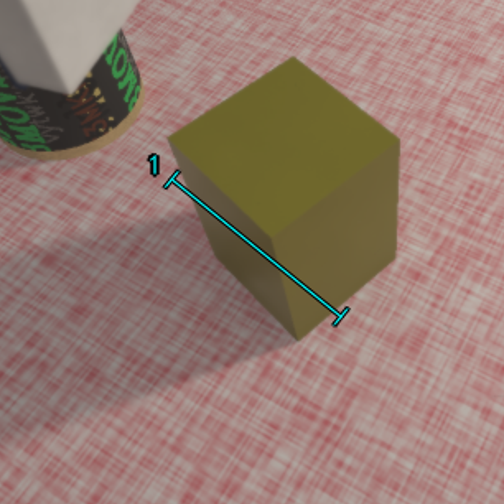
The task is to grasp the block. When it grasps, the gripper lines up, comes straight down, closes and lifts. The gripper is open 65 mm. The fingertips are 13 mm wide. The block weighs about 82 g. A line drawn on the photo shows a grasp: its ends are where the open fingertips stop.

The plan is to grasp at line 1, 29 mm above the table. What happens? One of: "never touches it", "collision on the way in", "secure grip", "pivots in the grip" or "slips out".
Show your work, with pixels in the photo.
Open fingertips: (171, 179) and (341, 316)
Way in: clear.
The fingers overlap it by 28 mm from their tips.
Width at the pads: 39 mm
Once gripped, the pads press on it head-on.
Weight: about 82 g
Center of mass: (295, 205), 18 mm horizontally from the middle of where it's gripped
The pads can hold that.
Answer: secure grip
